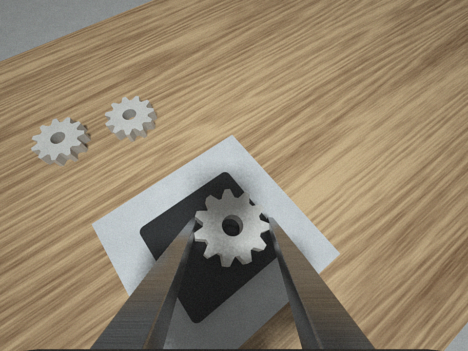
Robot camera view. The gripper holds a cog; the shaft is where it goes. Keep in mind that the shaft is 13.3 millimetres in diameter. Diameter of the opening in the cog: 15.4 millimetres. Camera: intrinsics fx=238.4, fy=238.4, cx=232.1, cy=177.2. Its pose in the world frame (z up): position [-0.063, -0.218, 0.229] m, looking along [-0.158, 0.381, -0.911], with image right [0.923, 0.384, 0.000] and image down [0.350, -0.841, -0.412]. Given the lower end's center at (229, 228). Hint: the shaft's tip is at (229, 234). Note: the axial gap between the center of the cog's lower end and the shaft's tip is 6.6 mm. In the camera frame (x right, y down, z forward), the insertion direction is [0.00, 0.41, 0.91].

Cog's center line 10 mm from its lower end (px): (231, 226)
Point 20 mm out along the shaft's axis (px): (229, 229)
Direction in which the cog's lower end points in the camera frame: [-0.16, 0.37, 0.92]
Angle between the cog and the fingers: 38 deg
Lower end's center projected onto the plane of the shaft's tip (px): (229, 230)
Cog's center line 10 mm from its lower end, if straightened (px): (229, 225)

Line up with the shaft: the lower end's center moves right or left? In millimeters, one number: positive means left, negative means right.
+0.1

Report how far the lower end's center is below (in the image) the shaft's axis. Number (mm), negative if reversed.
-3.4

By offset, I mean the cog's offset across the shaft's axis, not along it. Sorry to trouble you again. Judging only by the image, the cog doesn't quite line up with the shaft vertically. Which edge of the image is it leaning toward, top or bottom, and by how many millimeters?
Top, 3.4 mm

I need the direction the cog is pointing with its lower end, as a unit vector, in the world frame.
[-0.16, -0.02, -0.99]

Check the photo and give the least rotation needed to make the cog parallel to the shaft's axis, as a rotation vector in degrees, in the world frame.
[1, -9, 0]

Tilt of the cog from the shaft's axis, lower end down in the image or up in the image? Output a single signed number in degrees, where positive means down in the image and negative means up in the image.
-2

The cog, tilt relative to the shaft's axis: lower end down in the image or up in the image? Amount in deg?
Up, 2 deg

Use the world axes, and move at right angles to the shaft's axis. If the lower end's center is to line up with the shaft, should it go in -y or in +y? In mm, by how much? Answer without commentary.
-y, 3.1 mm
